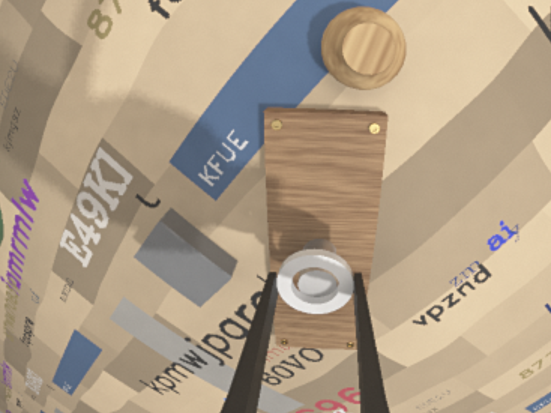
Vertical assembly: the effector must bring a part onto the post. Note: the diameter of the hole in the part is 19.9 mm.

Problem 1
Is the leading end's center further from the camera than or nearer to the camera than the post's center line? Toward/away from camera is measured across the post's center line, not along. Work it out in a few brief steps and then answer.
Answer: Leading end at (315, 279), post at (317, 285)
Gap along the axis ≈ 0.6 mm
Pushed straight on, it lands at (315, 278)
Its miss has a component of 6.8 px nearer to the camera
Scale that way ≈ 1.78 px/mm
Offset = 6.8 / 1.78 = 3.8 mm
Answer: Nearer
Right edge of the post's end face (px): (336, 286)
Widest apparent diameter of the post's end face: 39 px
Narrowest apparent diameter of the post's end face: 29 px
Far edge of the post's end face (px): (316, 299)
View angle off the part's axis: 39°
